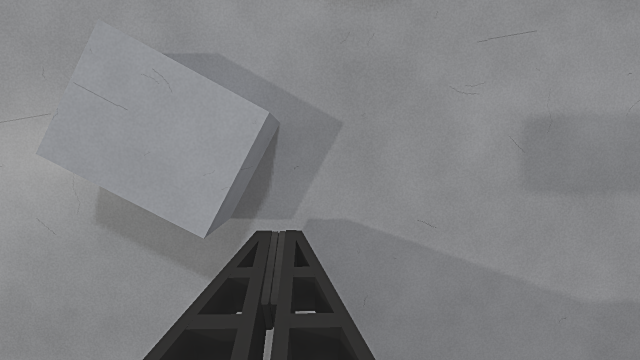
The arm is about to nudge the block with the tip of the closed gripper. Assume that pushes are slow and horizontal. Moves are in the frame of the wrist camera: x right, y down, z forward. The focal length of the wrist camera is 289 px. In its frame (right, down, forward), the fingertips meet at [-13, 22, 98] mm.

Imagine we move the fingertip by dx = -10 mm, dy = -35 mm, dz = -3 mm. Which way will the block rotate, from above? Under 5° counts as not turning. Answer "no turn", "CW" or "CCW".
CCW

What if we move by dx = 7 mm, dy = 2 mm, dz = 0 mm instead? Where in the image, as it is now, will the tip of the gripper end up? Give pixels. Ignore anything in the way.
[301, 250]
